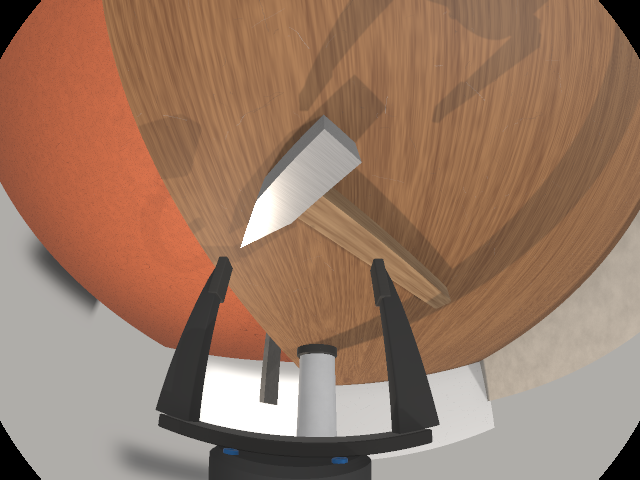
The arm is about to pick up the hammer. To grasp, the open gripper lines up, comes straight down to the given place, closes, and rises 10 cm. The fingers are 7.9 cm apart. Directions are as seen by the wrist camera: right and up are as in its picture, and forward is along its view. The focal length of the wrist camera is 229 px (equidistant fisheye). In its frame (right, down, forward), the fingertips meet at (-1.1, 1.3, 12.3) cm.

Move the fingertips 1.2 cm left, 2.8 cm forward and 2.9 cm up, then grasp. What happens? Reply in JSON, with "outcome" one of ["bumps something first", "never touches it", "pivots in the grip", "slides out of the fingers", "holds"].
{"outcome": "never touches it"}

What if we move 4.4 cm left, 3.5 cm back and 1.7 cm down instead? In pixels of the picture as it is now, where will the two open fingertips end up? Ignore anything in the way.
(134, 297) and (281, 314)

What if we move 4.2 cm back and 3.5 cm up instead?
(193, 183) and (395, 181)

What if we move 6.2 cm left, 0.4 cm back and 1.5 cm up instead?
(146, 235) and (257, 236)

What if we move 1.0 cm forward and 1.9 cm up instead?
(236, 229) and (367, 230)

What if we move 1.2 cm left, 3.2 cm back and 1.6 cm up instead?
(181, 233) and (360, 234)

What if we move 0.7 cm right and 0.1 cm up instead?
(242, 261) and (384, 262)

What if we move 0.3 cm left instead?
(226, 262) and (367, 264)

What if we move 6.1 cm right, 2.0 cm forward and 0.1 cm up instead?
(336, 258) and (447, 257)
